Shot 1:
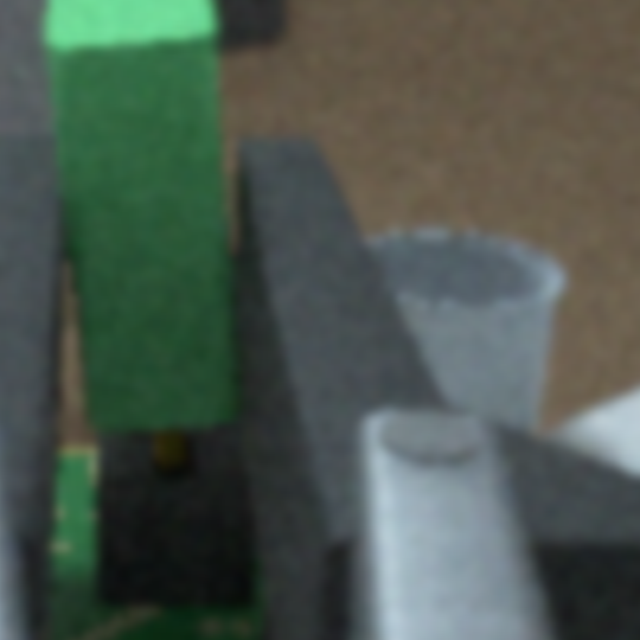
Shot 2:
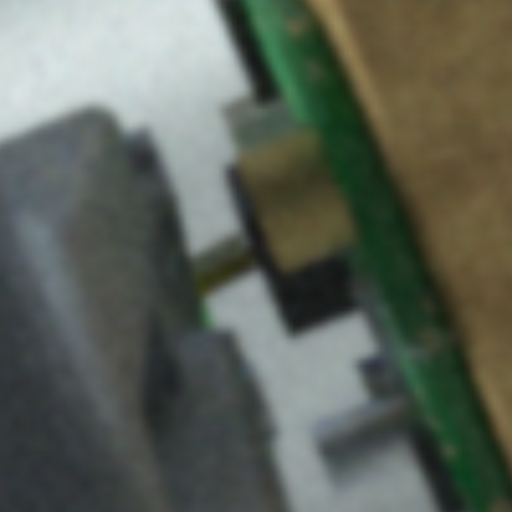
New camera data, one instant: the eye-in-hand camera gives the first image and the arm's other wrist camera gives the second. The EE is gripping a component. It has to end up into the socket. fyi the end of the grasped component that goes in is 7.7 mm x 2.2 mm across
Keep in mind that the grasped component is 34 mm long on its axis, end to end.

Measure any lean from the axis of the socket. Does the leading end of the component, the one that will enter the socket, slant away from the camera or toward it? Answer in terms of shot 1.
away
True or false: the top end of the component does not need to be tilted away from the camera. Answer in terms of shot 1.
False
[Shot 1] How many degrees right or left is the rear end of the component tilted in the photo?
6° left.
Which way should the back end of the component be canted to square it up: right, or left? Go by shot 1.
It should be canted right.
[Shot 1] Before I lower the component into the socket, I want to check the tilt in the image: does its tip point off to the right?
Yes
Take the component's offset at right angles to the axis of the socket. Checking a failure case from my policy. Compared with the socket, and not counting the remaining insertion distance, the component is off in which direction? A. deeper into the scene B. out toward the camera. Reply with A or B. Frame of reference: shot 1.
A
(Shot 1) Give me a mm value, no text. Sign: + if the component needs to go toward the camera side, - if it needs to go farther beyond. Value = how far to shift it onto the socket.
1.7
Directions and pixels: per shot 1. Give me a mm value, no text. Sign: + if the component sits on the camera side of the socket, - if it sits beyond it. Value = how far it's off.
-1.7
